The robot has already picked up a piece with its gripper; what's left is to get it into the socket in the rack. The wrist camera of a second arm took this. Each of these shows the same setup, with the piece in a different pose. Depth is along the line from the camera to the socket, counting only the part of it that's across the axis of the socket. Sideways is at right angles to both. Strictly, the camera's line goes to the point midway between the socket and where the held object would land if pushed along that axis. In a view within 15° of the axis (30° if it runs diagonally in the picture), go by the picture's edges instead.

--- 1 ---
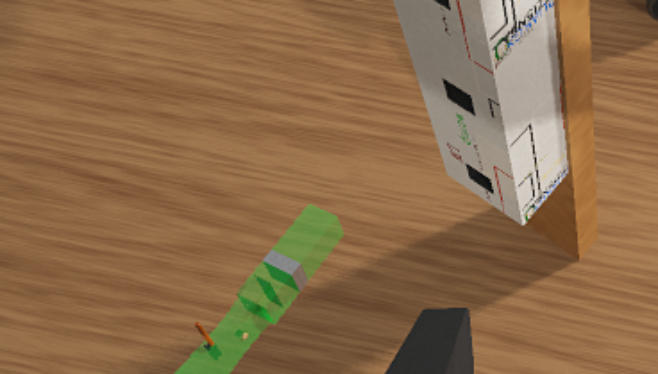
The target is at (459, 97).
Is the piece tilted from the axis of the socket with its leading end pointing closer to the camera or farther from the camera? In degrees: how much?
farther, 9 deg

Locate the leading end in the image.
(327, 218)

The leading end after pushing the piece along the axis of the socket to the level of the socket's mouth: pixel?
(454, 89)

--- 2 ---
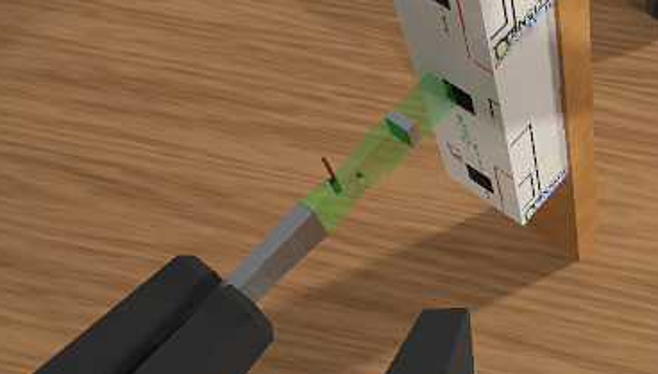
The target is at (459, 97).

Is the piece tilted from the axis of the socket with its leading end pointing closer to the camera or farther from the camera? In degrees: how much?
farther, 1 deg

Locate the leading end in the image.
(443, 88)

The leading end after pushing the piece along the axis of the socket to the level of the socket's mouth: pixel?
(443, 87)

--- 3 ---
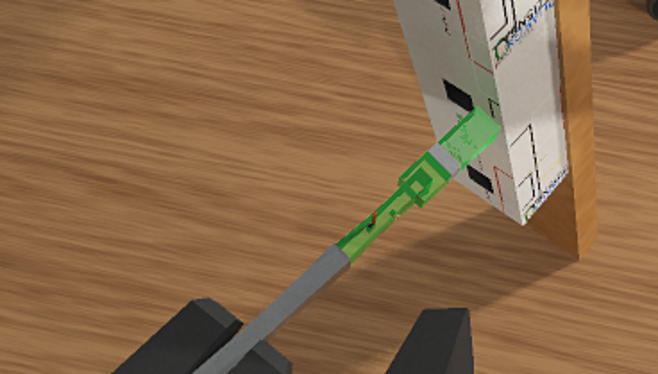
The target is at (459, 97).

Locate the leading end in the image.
(487, 121)

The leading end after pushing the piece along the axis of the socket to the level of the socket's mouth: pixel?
(500, 107)

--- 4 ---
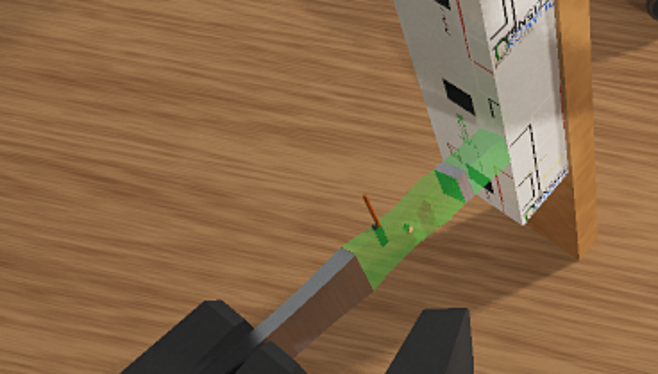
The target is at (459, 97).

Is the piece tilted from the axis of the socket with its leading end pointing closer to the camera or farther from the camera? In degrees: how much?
farther, 7 deg

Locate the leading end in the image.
(496, 144)

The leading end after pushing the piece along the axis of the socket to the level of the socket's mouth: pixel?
(510, 128)

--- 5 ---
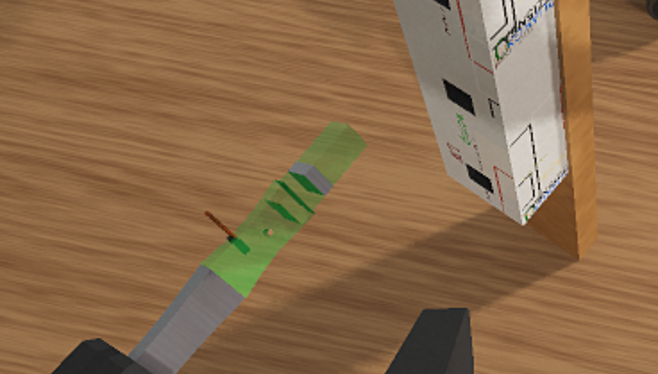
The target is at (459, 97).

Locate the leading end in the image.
(349, 132)

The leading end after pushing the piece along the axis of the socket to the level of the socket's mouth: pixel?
(413, 70)

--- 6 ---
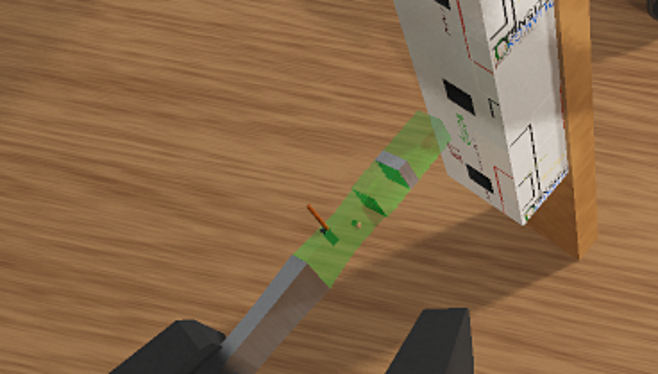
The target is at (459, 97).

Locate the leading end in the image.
(435, 124)

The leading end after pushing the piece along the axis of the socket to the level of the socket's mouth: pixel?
(463, 95)

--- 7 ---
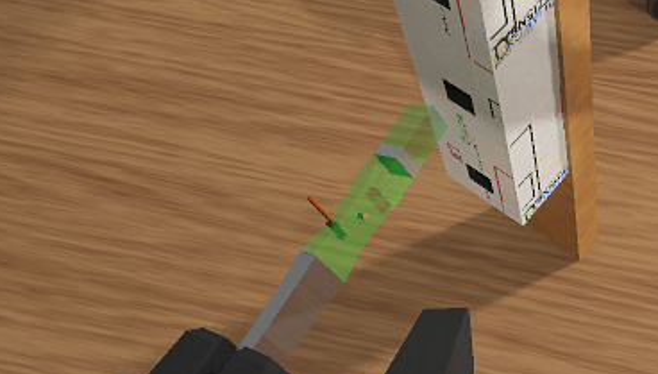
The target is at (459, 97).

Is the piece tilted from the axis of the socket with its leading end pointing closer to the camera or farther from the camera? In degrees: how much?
farther, 6 deg

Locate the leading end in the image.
(429, 114)

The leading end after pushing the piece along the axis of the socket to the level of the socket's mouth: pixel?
(453, 89)
